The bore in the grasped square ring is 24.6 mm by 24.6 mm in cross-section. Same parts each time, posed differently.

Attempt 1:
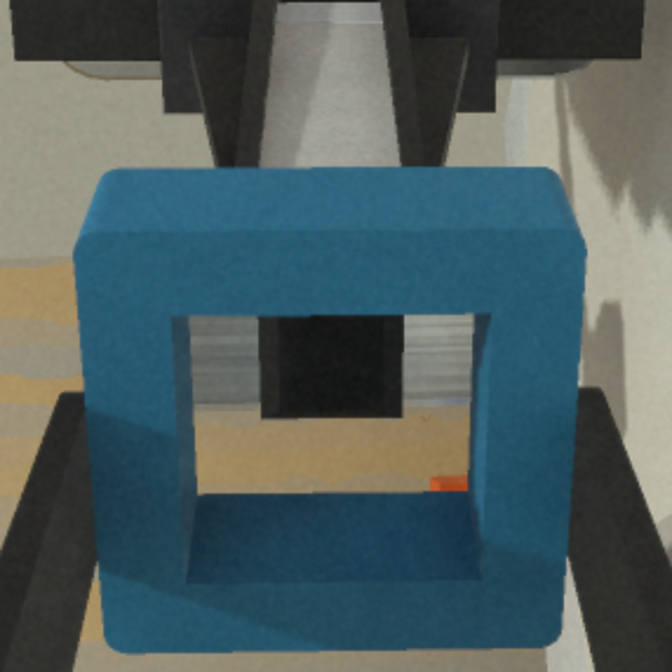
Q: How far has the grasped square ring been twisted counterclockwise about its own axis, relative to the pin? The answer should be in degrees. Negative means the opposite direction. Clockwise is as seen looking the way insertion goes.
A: 0
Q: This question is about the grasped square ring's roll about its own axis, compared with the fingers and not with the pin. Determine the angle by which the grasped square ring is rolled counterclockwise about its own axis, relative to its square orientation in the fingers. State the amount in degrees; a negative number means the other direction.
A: 0
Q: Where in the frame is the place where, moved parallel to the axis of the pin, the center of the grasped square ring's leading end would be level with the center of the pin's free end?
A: (331, 346)

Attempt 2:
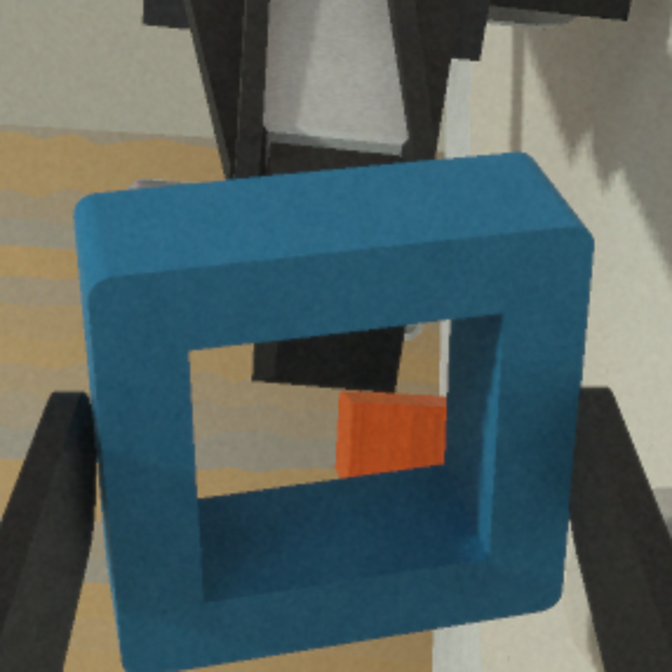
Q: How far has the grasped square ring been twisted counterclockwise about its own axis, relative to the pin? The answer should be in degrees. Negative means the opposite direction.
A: 7
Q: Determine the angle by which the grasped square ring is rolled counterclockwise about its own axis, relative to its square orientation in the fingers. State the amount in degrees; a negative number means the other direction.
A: 0
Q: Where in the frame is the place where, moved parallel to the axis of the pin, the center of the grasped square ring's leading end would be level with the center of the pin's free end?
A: (313, 344)

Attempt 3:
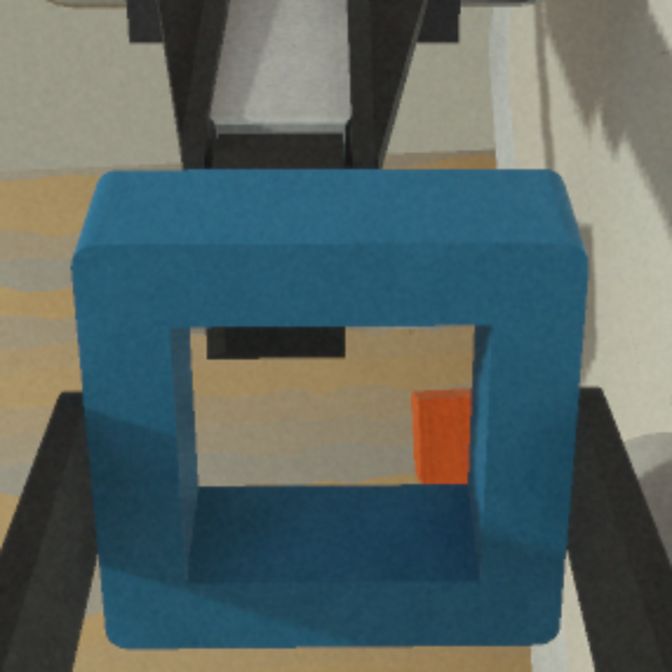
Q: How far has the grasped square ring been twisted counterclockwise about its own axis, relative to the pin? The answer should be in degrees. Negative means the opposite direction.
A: 0
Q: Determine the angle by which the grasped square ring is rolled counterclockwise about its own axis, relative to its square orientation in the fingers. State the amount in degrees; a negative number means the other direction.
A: 0
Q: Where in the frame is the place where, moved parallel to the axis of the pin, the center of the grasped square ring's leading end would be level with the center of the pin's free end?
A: (332, 309)

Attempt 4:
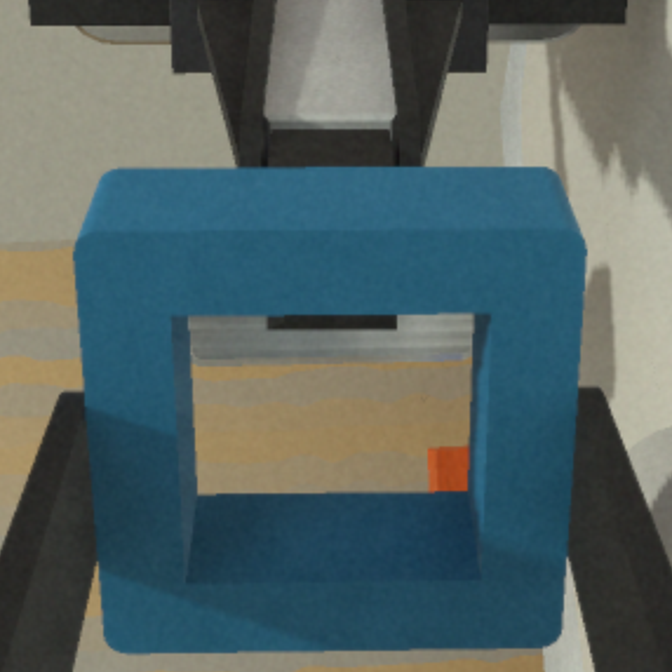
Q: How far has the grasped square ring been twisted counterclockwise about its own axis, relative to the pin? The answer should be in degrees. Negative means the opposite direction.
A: 0
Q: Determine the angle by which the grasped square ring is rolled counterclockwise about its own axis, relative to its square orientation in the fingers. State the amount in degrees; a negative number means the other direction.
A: 0
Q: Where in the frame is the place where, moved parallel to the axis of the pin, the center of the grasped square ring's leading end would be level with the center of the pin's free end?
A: (331, 278)

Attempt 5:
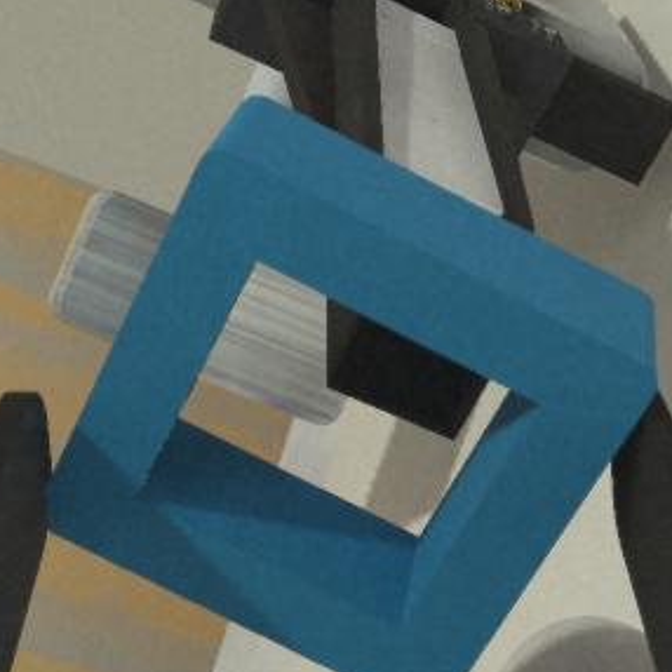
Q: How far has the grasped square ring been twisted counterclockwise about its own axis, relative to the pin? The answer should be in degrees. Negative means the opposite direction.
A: 0
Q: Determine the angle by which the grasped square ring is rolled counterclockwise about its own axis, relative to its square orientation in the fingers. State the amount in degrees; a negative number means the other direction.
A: -26
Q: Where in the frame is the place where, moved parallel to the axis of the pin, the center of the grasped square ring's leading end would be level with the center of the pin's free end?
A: (356, 351)

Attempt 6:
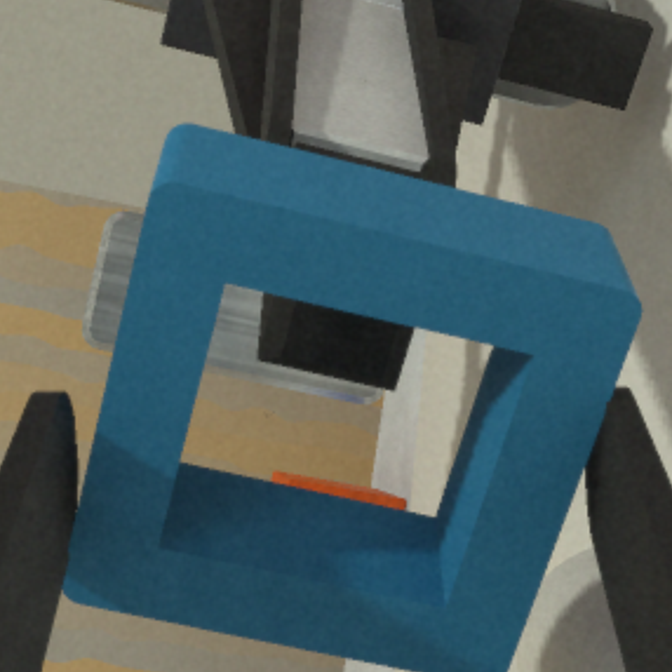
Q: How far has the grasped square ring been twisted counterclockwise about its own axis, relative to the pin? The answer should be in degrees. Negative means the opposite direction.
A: 0
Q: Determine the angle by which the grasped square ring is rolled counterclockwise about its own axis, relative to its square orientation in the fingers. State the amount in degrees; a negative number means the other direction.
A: -15
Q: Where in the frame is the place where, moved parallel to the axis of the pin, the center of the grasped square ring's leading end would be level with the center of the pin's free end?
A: (339, 341)

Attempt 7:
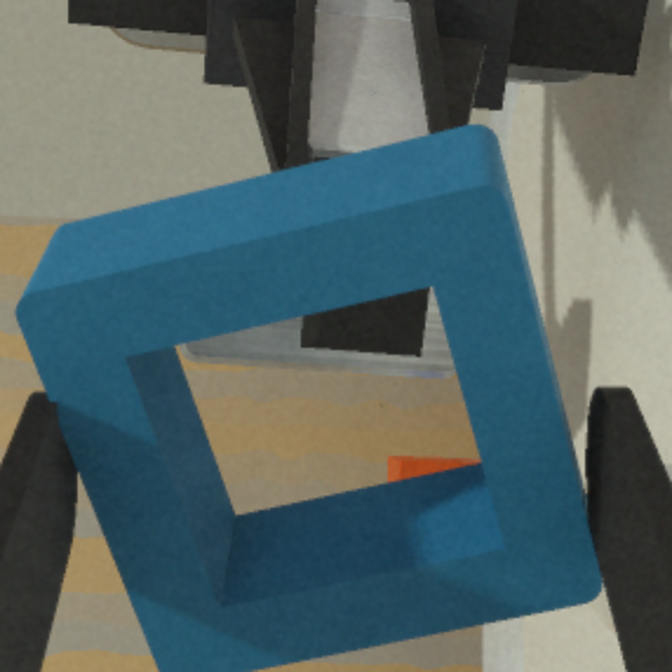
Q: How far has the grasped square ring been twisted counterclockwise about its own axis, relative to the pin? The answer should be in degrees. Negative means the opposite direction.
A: 21
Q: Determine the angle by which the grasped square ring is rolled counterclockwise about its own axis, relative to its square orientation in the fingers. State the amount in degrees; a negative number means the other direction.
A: 15
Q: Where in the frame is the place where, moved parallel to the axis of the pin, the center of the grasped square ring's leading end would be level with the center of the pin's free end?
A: (330, 239)

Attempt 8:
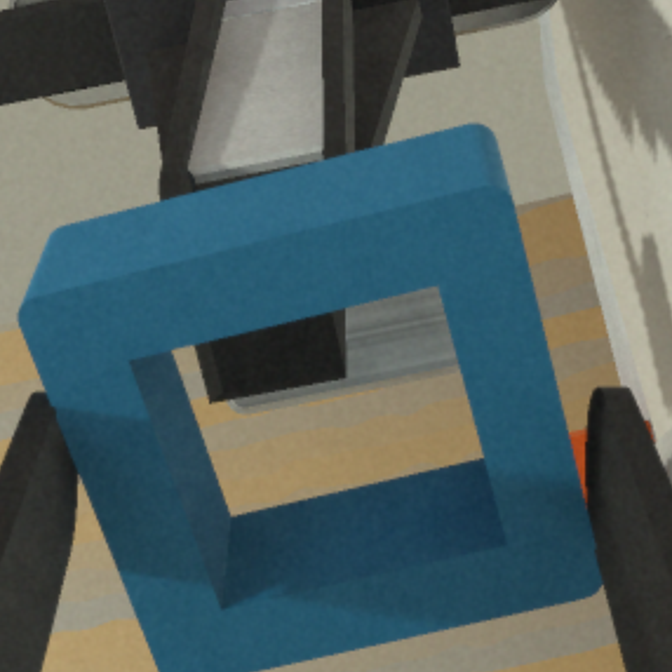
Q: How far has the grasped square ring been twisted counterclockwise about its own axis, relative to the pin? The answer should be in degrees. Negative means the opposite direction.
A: 4
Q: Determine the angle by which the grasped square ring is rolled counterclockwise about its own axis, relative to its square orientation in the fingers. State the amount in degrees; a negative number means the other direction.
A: 15
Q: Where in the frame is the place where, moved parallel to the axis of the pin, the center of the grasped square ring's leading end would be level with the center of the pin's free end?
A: (325, 331)
